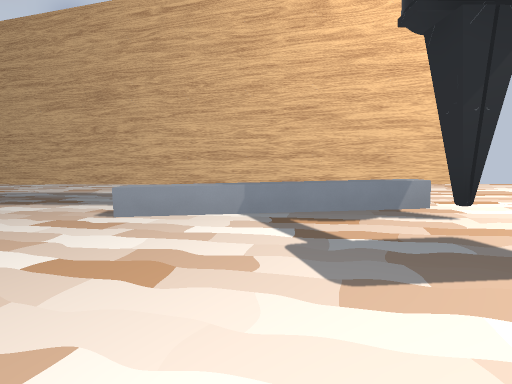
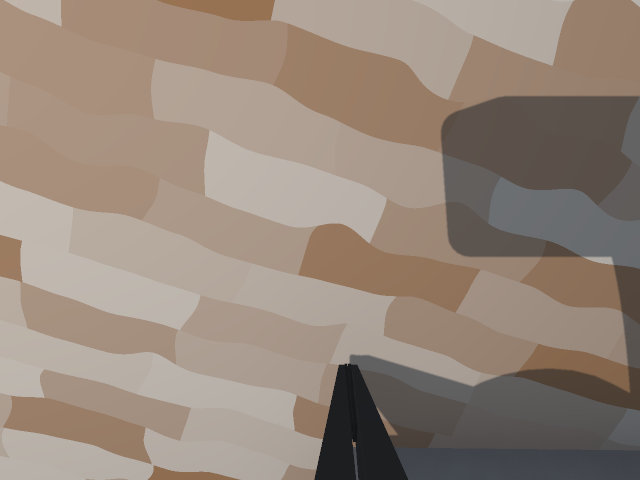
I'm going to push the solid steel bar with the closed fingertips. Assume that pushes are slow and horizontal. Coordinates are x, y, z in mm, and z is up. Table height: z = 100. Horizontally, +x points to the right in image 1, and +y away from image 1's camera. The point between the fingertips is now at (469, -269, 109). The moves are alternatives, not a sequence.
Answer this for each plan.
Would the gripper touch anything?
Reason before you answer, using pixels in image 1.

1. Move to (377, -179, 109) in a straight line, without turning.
Path of the gripper's tip: (463, 205) to (303, 194)
Height above the table: 9 mm to 9 mm
After 57 mm, a finger hits the solid steel bar at (369, 181).
Answer: Yes

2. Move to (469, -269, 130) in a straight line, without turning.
Path of the gripper's tip: (463, 205) to (464, 175)
Height above the table: 9 mm to 30 mm
Nothing is in the way.
Answer: No
